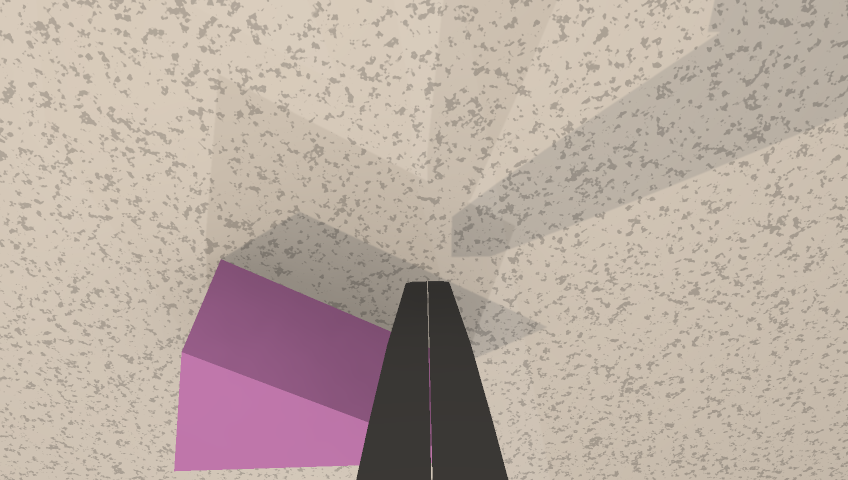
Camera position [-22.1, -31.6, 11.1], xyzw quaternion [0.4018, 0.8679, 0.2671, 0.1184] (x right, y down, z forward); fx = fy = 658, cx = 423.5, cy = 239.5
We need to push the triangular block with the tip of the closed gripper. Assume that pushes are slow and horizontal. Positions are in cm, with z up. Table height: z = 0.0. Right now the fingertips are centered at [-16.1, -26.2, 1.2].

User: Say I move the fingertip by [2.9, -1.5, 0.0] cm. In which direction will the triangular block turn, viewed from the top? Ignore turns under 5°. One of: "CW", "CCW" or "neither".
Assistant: CCW
